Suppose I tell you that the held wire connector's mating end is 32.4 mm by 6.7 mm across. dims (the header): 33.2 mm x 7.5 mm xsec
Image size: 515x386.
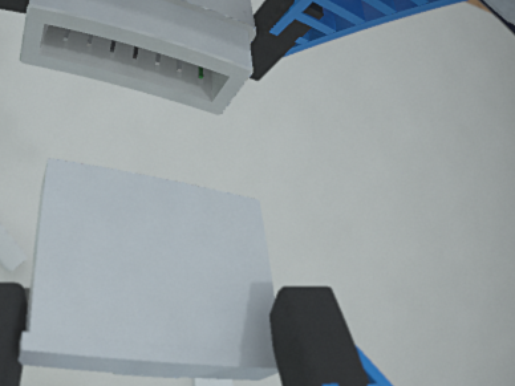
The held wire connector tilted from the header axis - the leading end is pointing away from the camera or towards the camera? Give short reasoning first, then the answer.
Leading end at [153, 189]
20 mm back along its center line: [157, 318]
If it were straight, that would be at [142, 320]
The difference has a component of 3.0 px towards the camera
At about 2.2 px/mm, that's 3.0 / 2.2 = 1.4 mm
Its rear end leans asin(1.4 / 20) = 4° that way, so its leading end points away from the camera
Final answer: Away

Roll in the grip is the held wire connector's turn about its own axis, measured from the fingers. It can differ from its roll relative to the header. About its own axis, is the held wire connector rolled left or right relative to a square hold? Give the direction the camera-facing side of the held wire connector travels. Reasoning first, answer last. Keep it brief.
Across its leading end, its midline runs from [44, 171] to [248, 209]
Square in the fingers, that would run from [44, 189] to [259, 194]
So it's rolled about 16° right
Final answer: Right

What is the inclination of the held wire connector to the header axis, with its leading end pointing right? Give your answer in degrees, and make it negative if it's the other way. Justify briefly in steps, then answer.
Leading end at [153, 189]
20 mm back along its center line: [157, 318]
If it were straight, that would be at [142, 320]
The difference has a component of 14.7 px right
At about 7.74 px/mm, that's 14.7 / 7.74 = 1.9 mm
Its rear end leans asin(1.9 / 20) = 5° that way, so its leading end points left
Final answer: -5

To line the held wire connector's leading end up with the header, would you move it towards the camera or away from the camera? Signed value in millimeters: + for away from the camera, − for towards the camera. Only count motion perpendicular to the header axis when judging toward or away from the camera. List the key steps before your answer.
Leading end at [153, 189], header at [134, 62]
Gap along the axis ≈ 25.0 mm
Pushed straight in, it lands at [162, 75]
Its miss has a component of 9.5 px away from the camera
Scale that way ≈ 4.06 px/mm
Offset = 9.5 / 4.06 = 2.3 mm
Final answer: -2.3

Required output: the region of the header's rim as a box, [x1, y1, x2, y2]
[38, 23, 229, 102]

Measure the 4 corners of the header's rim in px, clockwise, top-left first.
[44, 23], [229, 76], [212, 102], [38, 54]
